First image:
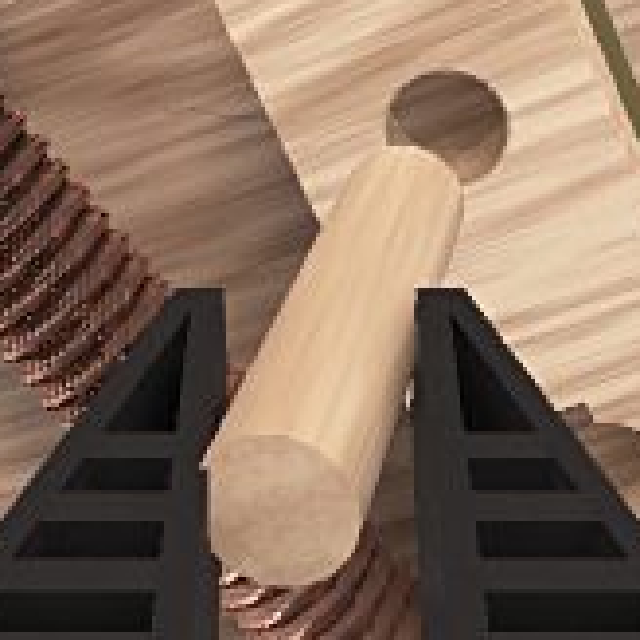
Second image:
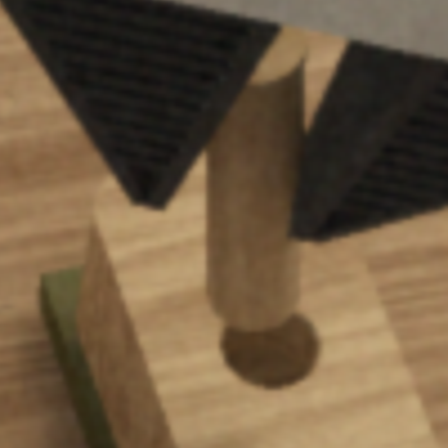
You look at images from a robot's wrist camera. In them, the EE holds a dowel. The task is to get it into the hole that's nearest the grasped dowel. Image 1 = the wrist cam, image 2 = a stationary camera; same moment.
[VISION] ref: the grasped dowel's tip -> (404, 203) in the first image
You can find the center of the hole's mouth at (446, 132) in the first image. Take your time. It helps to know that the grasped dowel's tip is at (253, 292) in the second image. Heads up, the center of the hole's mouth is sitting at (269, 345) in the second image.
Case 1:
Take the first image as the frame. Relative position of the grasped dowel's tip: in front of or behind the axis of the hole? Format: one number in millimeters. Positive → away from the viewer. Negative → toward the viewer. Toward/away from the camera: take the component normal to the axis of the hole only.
2
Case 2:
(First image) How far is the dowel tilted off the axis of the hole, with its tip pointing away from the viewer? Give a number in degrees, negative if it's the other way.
-1
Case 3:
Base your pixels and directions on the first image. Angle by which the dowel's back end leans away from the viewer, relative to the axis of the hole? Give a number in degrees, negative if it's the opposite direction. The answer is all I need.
1
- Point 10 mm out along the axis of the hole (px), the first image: (444, 172)
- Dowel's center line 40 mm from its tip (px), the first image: (304, 441)
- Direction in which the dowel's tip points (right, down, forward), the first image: [0.21, -0.34, 0.92]
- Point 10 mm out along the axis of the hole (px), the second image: (280, 300)
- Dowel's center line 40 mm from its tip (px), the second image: (254, 87)
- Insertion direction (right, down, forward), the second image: [-0.05, 0.53, 0.85]
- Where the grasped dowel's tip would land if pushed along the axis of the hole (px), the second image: (239, 352)
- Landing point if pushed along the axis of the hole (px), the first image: (410, 148)
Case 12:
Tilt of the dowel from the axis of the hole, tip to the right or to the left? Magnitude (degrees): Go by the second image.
Right, 7°
